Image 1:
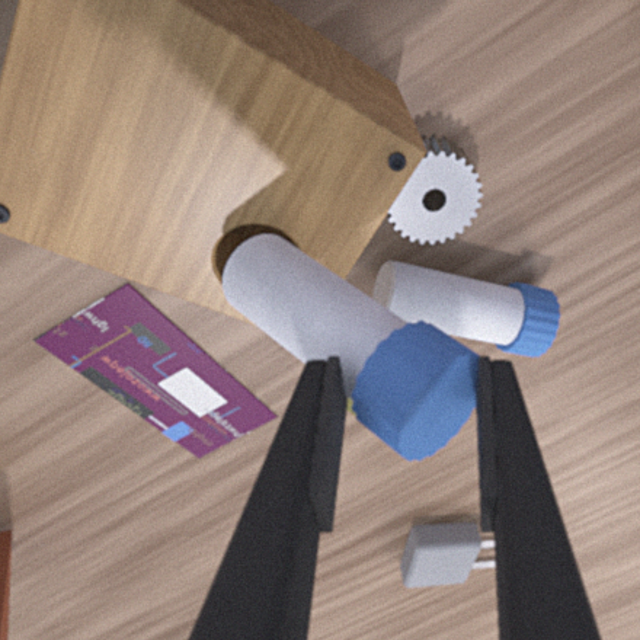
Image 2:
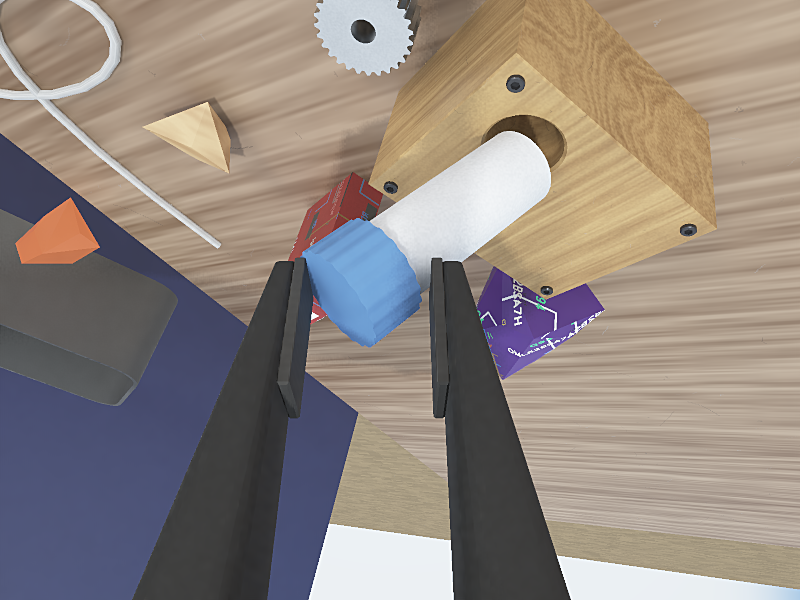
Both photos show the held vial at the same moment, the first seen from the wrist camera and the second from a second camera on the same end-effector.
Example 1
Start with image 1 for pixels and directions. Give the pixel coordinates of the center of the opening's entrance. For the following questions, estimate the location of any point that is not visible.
[258, 263]

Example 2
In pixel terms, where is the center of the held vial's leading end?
[257, 272]

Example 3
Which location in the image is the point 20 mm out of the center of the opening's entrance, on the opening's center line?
[260, 309]

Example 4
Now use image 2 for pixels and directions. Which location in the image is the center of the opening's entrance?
[523, 148]

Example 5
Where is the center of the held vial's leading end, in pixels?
[521, 166]

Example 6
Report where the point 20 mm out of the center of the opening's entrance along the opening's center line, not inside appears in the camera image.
[514, 203]

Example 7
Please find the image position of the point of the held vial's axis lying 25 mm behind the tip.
[457, 212]

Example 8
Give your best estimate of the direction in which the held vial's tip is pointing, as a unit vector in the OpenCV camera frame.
[0.73, -0.56, 0.40]

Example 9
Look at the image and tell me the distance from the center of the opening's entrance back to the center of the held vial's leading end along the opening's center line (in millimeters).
5.6

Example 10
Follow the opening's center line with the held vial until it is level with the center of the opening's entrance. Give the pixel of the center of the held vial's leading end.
[523, 151]

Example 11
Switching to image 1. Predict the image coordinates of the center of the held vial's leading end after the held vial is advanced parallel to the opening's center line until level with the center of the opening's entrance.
[257, 260]

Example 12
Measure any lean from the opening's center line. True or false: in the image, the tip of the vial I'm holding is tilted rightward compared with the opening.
False

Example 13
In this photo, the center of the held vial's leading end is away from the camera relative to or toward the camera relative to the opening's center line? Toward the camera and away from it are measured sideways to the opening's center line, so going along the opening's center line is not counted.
Toward

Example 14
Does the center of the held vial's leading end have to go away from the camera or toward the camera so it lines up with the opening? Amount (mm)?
0.9 mm away
